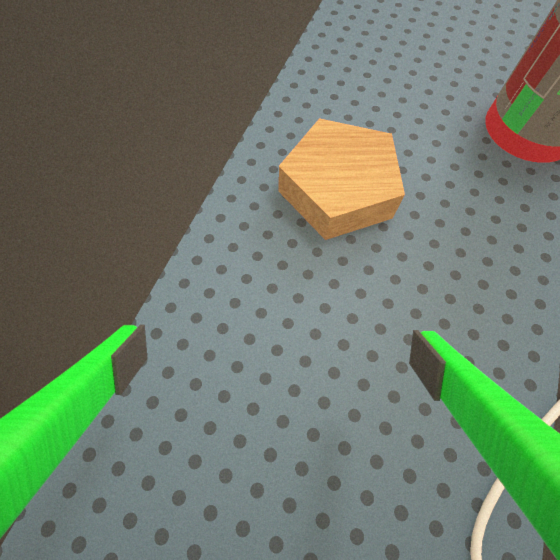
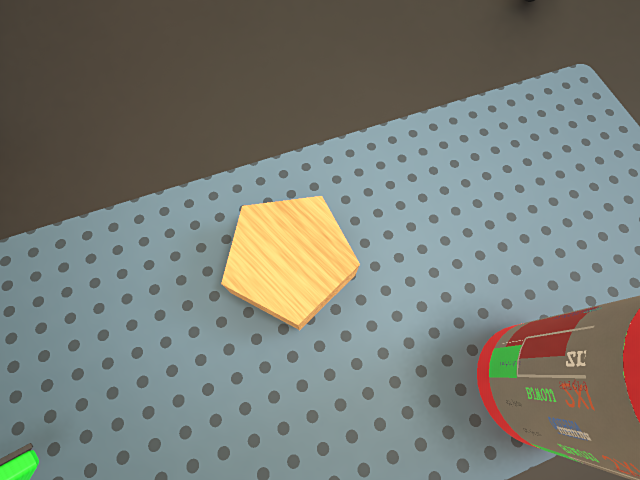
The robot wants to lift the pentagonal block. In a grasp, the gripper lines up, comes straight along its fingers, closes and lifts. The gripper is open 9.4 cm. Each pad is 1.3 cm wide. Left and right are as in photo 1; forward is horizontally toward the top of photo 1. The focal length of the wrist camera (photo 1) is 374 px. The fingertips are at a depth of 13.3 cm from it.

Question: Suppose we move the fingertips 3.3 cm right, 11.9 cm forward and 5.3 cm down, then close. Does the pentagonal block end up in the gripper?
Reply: Yes
